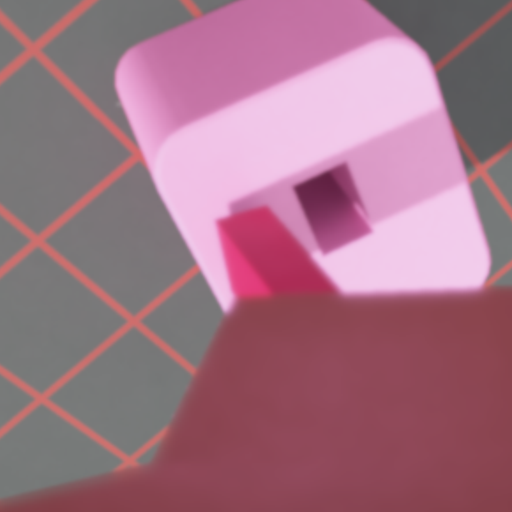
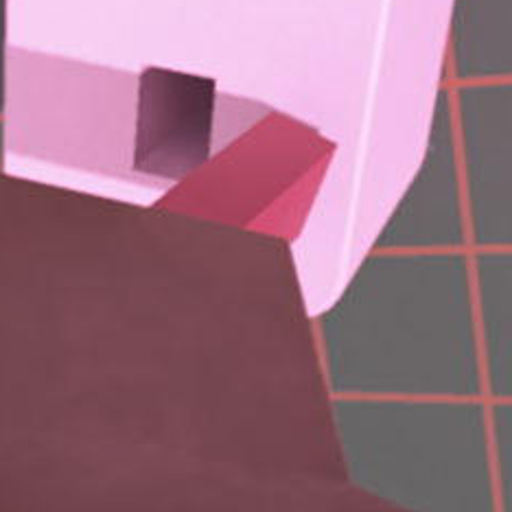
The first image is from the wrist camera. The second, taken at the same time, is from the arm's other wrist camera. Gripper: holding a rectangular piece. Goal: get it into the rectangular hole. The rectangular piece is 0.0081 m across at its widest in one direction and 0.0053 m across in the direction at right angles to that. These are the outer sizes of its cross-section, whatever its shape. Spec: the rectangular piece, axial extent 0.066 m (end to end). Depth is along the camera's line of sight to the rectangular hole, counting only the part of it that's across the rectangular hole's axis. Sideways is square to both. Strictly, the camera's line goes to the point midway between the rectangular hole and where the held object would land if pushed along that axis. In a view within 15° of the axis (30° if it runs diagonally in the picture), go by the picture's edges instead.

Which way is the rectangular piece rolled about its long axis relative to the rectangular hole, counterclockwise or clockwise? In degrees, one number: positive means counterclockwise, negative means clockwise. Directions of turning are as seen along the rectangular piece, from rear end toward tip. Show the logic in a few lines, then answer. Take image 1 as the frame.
Across its tip, its midline runs from [221, 255] to [273, 240]
Matched to the rectangular hole, that would run from [223, 260] to [271, 235]
So it's rolled about 13° clockwise
Final answer: -13

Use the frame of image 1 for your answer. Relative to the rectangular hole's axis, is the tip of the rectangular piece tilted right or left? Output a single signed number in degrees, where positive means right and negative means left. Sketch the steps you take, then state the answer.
Tip at [247, 247]
10 mm back along its center line: [282, 292]
If it were straight, that would be at [272, 295]
The difference has a component of 10.3 px right
At about 10.92 px/mm, that's 10.3 / 10.92 = 0.9 mm
Its rear end leans asin(0.9 / 10) = 5° that way, so its tip points left
Final answer: -5

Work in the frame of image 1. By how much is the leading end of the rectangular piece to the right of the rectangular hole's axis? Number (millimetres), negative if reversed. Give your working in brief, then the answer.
Tip at [247, 247], rectangular hole at [334, 210]
Gap along the axis ≈ 1.4 mm
Pushed straight in, it lands at [244, 241]
Its miss has a component of 93.2 px left
Scale that way ≈ 9.92 px/mm
Offset = 93.2 / 9.92 = 9.4 mm
Final answer: -9.4

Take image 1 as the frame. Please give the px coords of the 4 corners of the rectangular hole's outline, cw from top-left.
[291, 186], [346, 160], [374, 232], [322, 257]

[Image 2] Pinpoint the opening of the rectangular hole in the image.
[173, 125]

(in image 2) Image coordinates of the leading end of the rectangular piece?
[288, 173]

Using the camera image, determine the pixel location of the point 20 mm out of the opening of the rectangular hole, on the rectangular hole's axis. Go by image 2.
[59, 235]

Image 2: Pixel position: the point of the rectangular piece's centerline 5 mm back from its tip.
[260, 197]

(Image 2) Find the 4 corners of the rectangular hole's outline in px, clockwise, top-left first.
[140, 62], [217, 78], [206, 187], [132, 170]

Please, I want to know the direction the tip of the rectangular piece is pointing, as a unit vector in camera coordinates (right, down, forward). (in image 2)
[0.49, -0.42, 0.76]

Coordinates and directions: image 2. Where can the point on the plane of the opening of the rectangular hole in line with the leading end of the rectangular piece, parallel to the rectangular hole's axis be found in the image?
[293, 166]
